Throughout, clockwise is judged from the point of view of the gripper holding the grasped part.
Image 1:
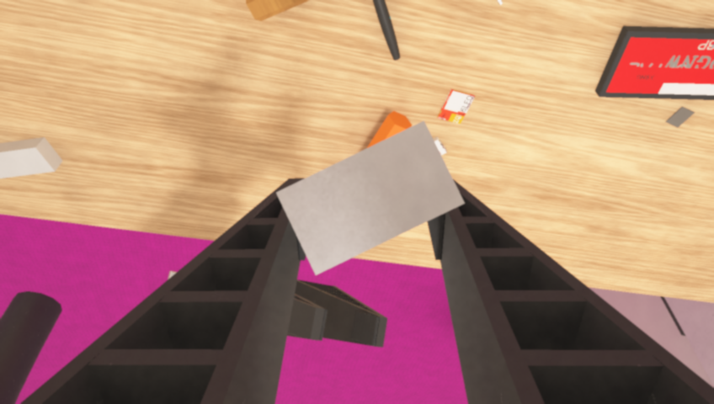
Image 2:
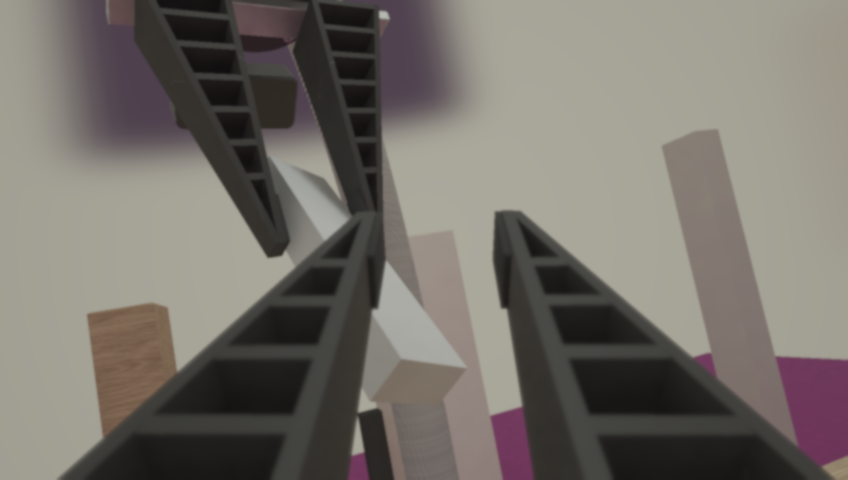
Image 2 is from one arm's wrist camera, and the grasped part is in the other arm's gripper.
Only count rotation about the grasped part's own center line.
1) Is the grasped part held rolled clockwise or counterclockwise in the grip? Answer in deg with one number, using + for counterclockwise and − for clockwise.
25.4
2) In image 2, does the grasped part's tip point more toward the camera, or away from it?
Toward
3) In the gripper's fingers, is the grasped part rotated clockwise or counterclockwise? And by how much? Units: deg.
Counterclockwise, 25.4°
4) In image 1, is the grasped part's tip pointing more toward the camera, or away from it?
Away
